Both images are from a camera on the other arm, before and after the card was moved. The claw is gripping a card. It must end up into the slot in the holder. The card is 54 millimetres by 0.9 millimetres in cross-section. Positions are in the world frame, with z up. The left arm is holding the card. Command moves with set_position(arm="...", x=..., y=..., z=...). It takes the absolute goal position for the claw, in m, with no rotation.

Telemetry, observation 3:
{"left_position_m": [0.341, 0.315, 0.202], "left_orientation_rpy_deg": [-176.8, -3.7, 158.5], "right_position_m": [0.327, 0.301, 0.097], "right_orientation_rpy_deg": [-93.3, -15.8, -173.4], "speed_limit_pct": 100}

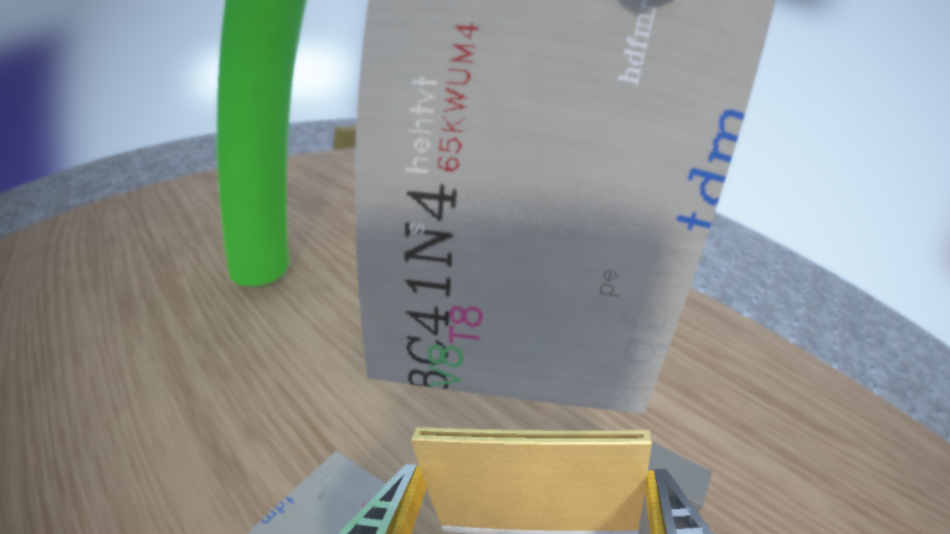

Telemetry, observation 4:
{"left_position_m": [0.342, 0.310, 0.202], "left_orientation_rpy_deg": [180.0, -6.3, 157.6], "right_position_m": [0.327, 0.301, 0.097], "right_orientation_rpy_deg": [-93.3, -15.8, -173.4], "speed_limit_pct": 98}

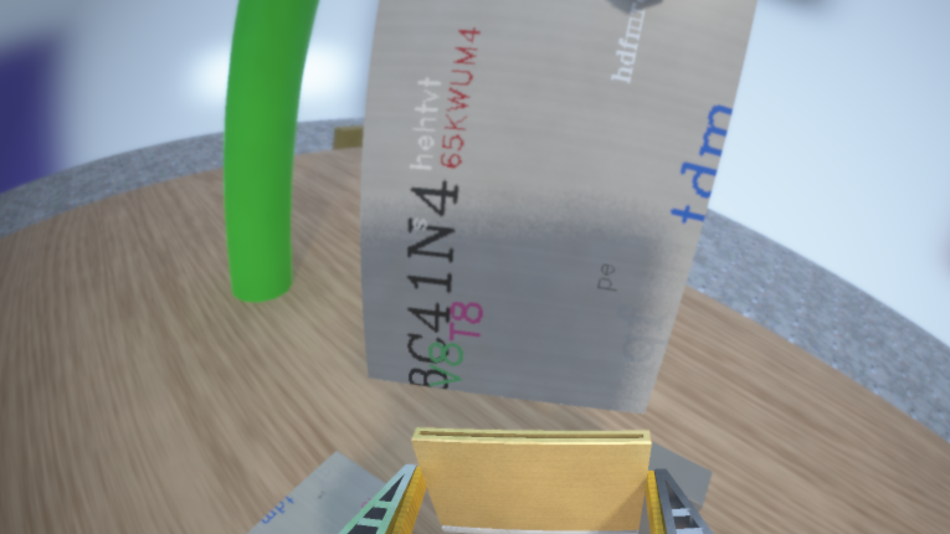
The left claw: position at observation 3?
[0.341, 0.315, 0.202]

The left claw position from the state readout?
[0.342, 0.310, 0.202]
